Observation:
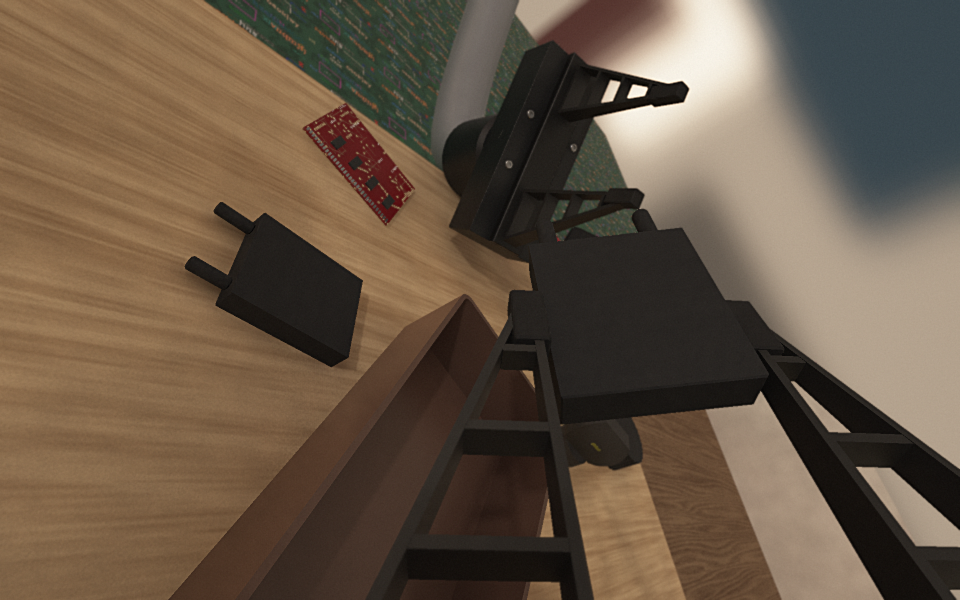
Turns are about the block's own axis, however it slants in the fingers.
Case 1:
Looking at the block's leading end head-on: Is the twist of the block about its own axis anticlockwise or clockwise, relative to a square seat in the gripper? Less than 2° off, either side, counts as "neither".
Clockwise
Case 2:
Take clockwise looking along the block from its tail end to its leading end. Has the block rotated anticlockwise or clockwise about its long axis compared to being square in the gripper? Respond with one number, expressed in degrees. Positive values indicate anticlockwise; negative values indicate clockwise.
9
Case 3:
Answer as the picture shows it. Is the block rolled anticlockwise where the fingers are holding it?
Yes
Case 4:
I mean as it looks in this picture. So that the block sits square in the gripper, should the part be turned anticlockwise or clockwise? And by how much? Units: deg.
9° clockwise
